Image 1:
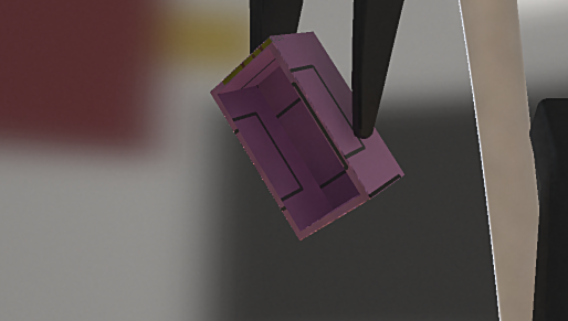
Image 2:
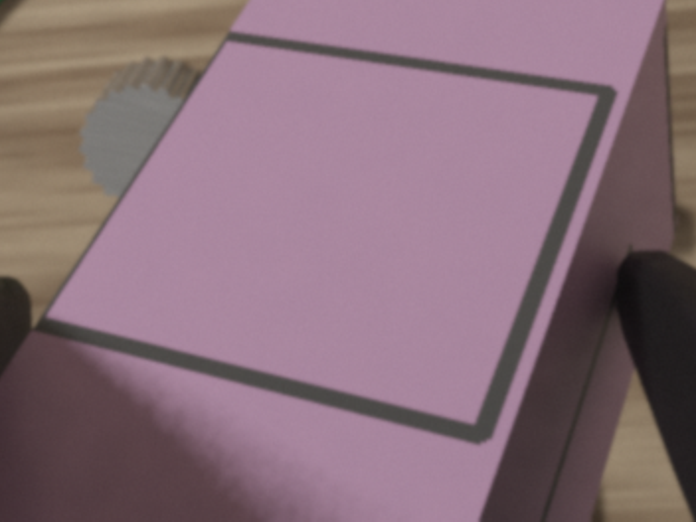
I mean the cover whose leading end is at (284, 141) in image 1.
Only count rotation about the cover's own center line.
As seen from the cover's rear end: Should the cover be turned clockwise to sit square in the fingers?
No
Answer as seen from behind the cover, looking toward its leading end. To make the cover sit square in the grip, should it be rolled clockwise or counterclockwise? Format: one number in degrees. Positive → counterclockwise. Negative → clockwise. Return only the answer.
+25
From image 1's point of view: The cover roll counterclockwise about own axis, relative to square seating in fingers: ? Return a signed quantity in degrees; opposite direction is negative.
+25
